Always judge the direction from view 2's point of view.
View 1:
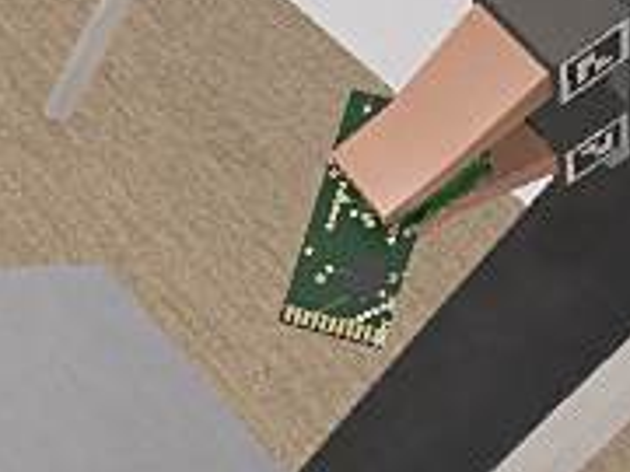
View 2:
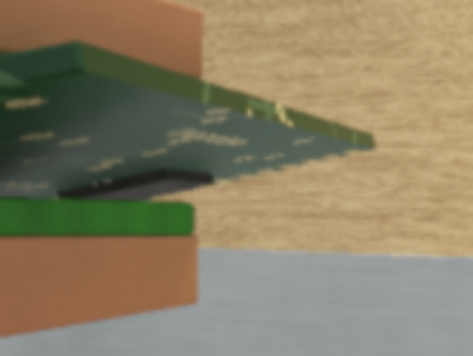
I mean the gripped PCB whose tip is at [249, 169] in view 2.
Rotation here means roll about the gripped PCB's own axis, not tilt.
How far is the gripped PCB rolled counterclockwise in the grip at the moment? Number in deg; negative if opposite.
16

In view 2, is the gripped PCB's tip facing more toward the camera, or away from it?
away

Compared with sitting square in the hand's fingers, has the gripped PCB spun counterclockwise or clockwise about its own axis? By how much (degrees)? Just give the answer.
counterclockwise, 16 deg
